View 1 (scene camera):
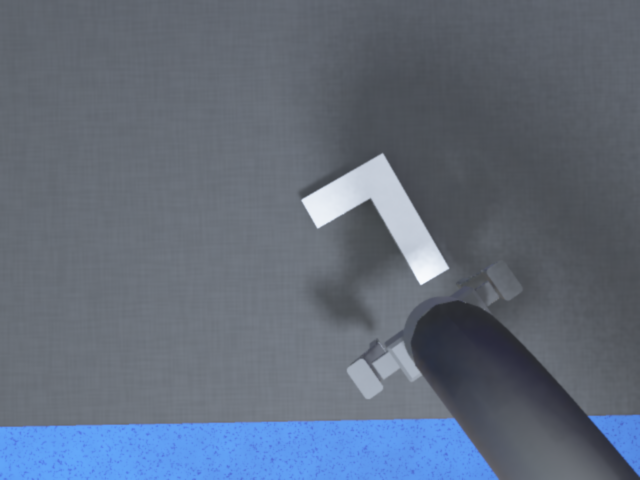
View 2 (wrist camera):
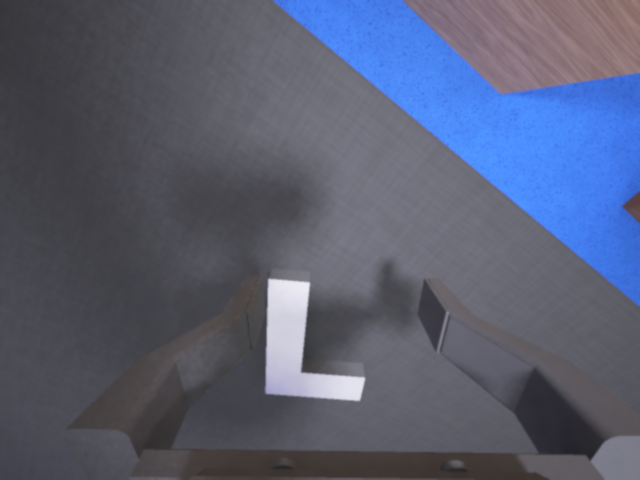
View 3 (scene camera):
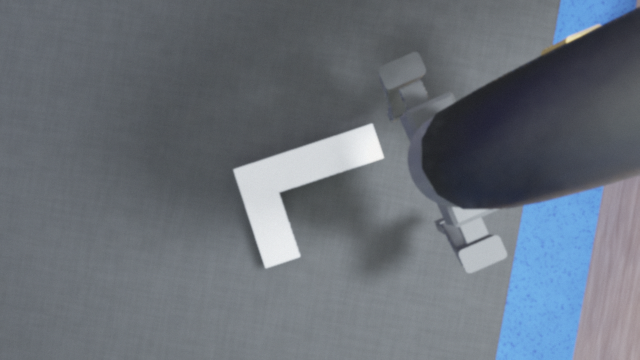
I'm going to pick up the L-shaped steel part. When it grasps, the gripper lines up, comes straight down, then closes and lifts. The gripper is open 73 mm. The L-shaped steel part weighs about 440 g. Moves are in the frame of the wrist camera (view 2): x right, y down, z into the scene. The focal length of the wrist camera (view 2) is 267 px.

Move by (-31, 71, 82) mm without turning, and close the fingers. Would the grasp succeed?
No.

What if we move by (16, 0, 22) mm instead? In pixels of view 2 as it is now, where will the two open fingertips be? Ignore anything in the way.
(301, 286) and (434, 288)

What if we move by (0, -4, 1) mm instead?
(264, 286) and (419, 287)
